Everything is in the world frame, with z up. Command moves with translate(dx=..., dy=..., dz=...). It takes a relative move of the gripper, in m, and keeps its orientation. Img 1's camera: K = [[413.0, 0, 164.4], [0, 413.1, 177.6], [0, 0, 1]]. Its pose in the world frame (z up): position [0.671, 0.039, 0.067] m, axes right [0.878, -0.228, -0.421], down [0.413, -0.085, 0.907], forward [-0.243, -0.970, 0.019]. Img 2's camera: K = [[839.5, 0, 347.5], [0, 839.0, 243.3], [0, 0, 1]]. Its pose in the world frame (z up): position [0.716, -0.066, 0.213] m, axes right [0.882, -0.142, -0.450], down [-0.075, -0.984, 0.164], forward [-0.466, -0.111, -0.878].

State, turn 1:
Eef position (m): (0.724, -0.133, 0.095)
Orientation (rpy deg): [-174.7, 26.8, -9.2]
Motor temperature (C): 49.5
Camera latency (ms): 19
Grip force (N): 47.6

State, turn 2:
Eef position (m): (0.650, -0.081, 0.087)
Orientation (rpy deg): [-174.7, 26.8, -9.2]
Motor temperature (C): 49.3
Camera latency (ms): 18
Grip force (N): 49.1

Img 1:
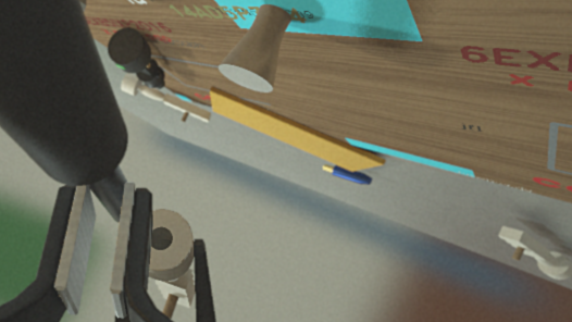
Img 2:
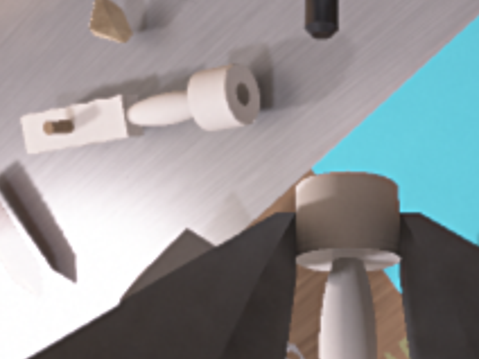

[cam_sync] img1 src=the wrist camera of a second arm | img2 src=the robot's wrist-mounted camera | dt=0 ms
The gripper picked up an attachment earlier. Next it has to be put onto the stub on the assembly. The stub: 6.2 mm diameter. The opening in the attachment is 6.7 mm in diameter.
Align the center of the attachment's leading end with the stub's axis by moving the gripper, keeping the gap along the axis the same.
translate(dx=-0.004, dy=0.001, dz=0.002)

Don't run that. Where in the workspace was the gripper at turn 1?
(0.724, -0.133, 0.095)

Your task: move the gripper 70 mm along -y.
translate(dx=0.000, dy=-0.070, dz=0.000)
